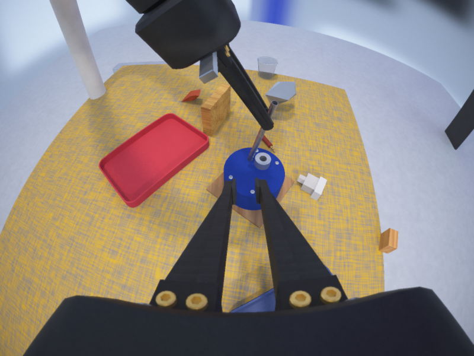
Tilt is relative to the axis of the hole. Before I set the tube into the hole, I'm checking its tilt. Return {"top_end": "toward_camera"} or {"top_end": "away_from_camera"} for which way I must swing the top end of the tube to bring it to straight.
{"top_end": "away_from_camera"}
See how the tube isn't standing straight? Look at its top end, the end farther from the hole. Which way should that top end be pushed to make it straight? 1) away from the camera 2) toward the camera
1
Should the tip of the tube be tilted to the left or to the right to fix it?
The tip should be tilted to the right.
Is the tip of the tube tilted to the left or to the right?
The tip is tilted to the left.
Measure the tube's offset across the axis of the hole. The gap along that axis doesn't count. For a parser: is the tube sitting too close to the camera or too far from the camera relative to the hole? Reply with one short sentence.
It is too close to the camera.
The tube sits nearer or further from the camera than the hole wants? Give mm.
Nearer, 7.2 mm.
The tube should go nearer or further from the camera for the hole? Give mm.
Further, 7.2 mm.
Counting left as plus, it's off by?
18.2 mm
